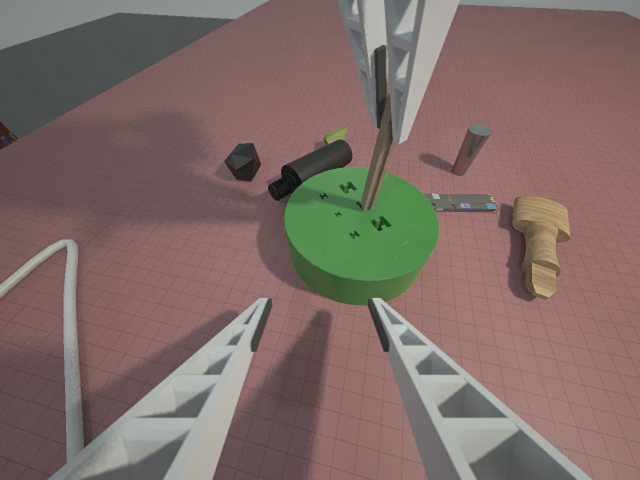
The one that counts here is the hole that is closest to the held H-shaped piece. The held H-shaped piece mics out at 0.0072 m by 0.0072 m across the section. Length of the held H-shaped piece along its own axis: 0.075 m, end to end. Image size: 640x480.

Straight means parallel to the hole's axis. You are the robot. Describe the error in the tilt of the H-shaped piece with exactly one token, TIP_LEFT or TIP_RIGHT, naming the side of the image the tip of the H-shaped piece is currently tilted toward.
TIP_LEFT
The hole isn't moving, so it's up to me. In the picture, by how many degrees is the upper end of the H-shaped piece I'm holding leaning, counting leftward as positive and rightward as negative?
-3°
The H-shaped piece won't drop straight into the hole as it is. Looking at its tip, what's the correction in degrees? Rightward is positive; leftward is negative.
+3°
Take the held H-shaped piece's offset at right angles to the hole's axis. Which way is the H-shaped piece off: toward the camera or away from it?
Toward the camera, 3 mm.
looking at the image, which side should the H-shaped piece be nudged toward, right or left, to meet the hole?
left
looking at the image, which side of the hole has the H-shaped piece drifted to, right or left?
right
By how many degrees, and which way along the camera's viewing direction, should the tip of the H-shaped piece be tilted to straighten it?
6° toward the camera
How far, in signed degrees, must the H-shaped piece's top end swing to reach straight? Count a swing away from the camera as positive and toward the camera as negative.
+6°
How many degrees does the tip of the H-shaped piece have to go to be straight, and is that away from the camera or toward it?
6°, toward the camera
